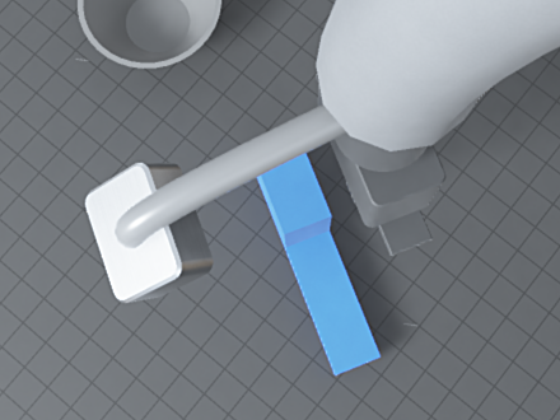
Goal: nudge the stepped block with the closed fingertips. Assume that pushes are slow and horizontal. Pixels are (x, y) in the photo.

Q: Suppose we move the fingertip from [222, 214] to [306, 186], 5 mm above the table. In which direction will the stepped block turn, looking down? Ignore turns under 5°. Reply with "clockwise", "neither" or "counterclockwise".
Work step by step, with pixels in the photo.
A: In the photo, it goes mostly right.
The center of mass is at [301, 222]. Projected to the push's height, it's at [301, 228].
The push's line passes above the center of mass.
Pushing right, above the center of mass, turns it clockwise.
Answer: clockwise
